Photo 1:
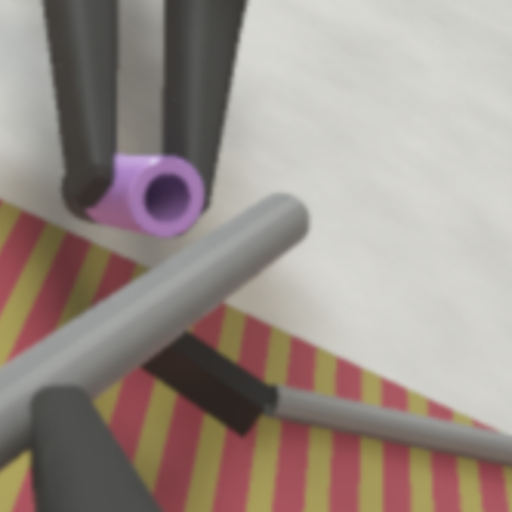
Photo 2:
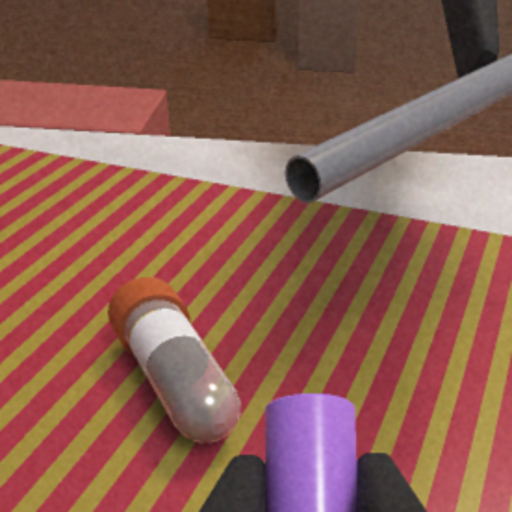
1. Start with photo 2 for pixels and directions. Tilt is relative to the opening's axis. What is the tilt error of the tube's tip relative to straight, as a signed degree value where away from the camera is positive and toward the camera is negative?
-32°
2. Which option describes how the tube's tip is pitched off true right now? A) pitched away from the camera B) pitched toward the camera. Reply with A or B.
B
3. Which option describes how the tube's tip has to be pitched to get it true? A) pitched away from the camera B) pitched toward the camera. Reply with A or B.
A
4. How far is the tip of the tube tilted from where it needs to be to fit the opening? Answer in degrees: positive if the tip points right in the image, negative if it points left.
-39°
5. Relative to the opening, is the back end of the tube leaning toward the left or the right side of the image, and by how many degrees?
Toward the right side, 39 degrees
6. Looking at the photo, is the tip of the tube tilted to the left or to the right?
To the left.
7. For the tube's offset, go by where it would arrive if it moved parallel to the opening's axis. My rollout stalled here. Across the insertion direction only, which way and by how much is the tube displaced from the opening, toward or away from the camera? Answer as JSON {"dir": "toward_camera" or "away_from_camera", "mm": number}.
{"dir": "away_from_camera", "mm": 1}
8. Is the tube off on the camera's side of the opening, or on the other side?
the other side
